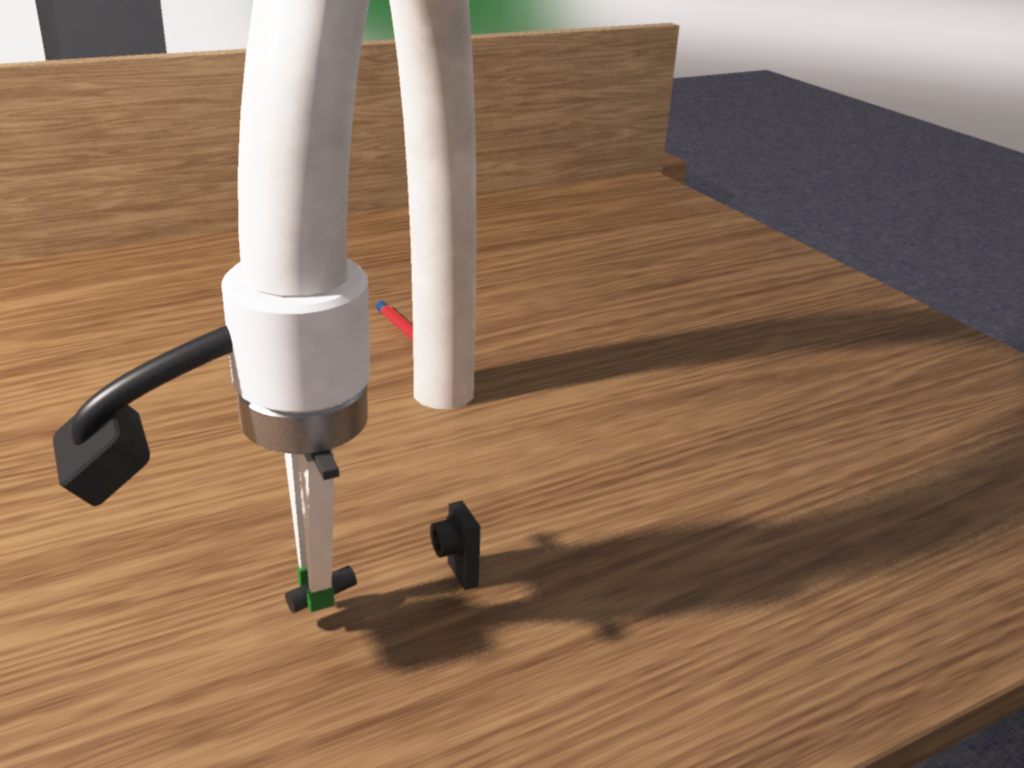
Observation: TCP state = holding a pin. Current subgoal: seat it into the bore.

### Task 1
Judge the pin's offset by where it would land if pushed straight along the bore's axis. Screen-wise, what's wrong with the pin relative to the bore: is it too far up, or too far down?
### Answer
It's too far down on the screen.

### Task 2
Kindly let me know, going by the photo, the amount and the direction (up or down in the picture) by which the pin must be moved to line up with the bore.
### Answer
Up, 8 mm

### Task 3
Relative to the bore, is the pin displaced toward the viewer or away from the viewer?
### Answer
Away from the viewer

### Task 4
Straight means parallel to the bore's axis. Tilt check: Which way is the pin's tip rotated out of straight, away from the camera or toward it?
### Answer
The tip is rotated 6° away from the camera.

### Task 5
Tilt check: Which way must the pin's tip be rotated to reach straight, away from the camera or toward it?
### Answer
The tip must be rotated 6° toward the camera.
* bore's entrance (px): (436, 540)
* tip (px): (351, 575)
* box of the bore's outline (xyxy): [432, 529, 440, 551]
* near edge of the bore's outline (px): (439, 539)
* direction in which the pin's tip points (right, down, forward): [0.81, -0.31, 0.50]
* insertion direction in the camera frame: [0.90, -0.18, 0.39]
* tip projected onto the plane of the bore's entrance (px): (436, 553)
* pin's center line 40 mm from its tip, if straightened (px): (289, 591)
